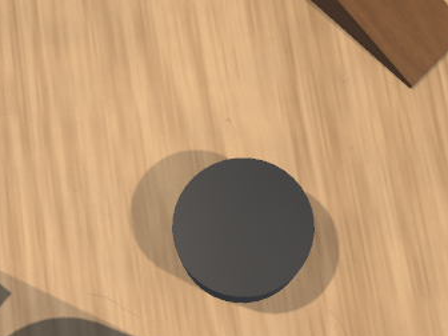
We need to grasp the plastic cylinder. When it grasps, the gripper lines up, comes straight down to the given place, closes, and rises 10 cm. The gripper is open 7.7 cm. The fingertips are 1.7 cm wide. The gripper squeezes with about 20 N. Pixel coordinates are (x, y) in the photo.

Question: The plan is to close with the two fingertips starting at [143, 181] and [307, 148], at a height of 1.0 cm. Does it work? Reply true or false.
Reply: false
